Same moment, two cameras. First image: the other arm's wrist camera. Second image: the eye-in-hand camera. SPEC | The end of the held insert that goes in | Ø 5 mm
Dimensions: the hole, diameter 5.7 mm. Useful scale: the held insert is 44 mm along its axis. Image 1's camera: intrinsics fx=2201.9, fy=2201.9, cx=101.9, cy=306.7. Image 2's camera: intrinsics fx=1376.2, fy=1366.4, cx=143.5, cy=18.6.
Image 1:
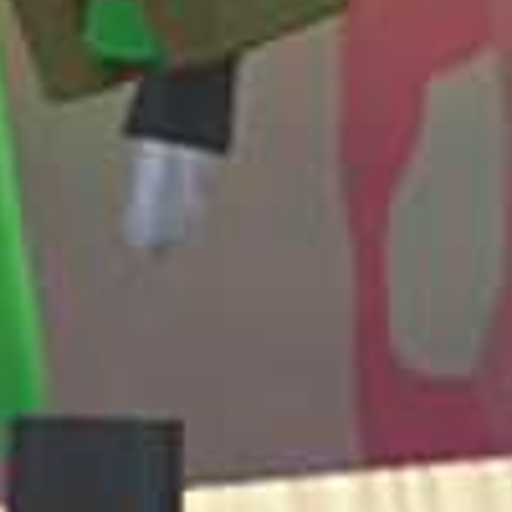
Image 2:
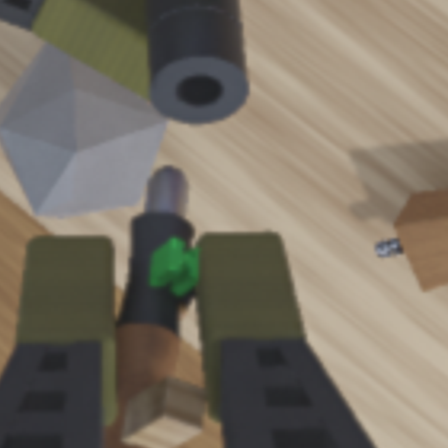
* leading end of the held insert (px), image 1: (153, 254)
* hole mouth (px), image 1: (96, 416)
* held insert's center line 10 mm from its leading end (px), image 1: (182, 109)
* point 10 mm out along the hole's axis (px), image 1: (99, 271)
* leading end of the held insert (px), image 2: (170, 173)
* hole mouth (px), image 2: (199, 91)
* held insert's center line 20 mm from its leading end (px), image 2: (148, 326)
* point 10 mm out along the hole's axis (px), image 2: (203, 153)
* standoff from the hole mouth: 11 mm
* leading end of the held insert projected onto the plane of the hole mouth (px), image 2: (167, 104)
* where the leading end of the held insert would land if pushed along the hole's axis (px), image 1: (149, 418)

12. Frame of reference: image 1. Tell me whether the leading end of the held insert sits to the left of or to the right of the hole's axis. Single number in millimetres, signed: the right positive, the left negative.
4

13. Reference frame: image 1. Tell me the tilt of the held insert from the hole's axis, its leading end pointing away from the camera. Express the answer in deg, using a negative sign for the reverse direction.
5

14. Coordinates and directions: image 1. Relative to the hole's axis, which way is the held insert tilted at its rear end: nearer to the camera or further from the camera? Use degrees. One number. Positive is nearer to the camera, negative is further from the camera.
5

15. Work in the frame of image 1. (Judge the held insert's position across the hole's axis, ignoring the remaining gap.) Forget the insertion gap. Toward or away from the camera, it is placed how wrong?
Too much toward the camera

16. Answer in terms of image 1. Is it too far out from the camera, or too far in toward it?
Too far in toward the camera, 3 mm.

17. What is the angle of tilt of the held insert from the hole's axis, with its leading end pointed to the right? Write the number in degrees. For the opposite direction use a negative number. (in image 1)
-10

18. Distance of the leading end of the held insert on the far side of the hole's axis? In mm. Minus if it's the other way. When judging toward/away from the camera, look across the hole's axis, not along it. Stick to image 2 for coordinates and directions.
2

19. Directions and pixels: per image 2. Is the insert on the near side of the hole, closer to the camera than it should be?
No
